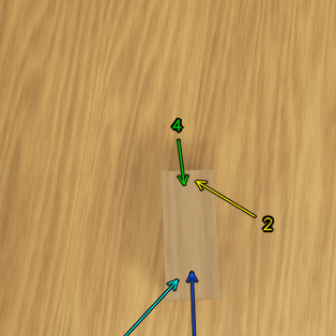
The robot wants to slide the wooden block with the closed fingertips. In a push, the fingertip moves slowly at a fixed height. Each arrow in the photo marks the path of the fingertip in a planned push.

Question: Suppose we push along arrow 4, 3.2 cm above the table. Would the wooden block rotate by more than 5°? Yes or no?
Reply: No
